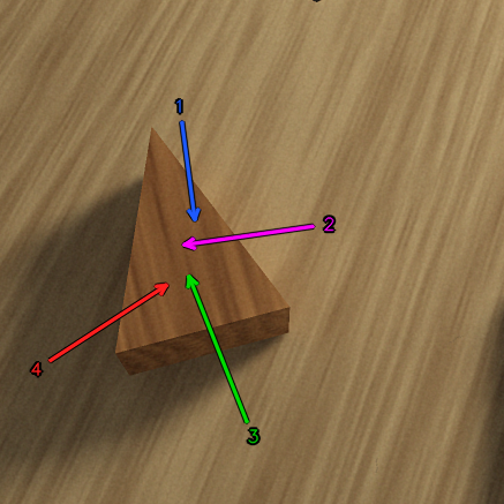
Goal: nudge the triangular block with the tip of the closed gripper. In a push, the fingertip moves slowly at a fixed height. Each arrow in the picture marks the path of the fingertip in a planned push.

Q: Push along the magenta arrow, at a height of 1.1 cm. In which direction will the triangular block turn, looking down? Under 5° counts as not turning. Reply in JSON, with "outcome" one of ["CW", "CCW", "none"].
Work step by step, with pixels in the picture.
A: The push goes from (312, 226) to (184, 244).
In the picture, it goes mostly left.
The center of mass is at (189, 272).
The push's line passes above the center of mass.
Pushing left, above the center of mass, turns it counterclockwise.
Answer: {"outcome": "CCW"}
